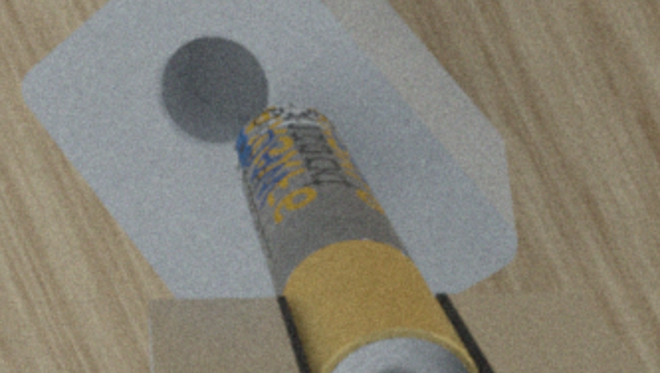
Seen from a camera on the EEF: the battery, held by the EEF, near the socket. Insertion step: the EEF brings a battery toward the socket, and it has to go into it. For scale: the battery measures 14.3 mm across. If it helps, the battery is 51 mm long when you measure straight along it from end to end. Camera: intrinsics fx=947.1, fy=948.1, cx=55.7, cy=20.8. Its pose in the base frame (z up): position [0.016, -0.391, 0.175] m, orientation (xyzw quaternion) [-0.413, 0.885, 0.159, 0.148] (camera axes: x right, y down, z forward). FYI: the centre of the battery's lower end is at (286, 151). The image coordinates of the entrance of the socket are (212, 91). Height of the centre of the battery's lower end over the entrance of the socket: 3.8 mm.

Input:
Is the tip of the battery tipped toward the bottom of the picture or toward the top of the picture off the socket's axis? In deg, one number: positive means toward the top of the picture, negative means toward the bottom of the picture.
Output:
+7
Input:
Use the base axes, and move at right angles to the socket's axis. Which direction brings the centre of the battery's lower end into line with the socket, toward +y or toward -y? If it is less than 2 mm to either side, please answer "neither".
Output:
+y
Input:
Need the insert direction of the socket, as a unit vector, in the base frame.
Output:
[0.00, 0.00, -1.00]
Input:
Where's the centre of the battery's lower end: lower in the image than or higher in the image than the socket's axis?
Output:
lower
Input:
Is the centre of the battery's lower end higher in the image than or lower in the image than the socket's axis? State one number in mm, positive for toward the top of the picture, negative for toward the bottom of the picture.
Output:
-6
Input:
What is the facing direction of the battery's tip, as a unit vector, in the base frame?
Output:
[0.33, 0.17, -0.93]
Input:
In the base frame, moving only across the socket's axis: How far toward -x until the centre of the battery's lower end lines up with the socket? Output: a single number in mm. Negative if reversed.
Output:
-12
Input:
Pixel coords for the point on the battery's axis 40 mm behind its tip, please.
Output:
(366, 331)
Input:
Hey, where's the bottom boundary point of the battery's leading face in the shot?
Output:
(283, 198)
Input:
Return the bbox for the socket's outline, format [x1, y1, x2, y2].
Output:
[159, 37, 268, 144]
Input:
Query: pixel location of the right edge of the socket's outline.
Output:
(268, 96)
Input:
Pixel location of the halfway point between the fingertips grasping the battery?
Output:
(357, 338)
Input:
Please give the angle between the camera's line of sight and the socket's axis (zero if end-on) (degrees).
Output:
19°
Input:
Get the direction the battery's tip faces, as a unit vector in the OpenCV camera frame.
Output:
[0.04, -0.30, 0.95]
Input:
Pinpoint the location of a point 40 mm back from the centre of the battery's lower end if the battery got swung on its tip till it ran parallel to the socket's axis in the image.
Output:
(216, 268)
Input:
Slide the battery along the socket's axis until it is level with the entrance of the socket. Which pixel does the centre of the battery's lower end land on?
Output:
(291, 143)
